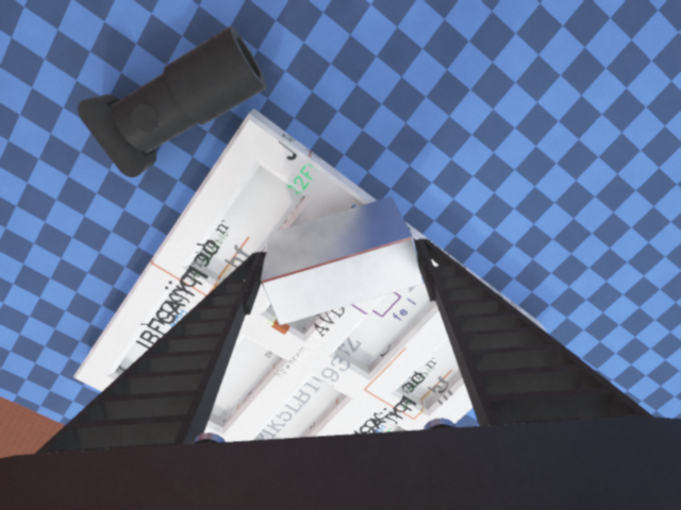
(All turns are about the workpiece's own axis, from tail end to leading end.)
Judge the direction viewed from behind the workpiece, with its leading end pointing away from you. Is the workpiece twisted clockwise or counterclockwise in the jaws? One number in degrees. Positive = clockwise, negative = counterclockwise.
-11
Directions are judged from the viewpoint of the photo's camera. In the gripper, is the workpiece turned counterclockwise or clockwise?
Counterclockwise
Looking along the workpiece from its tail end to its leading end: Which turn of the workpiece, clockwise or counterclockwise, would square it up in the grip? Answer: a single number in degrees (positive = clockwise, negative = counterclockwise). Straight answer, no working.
11
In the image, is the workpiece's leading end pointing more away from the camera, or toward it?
Away
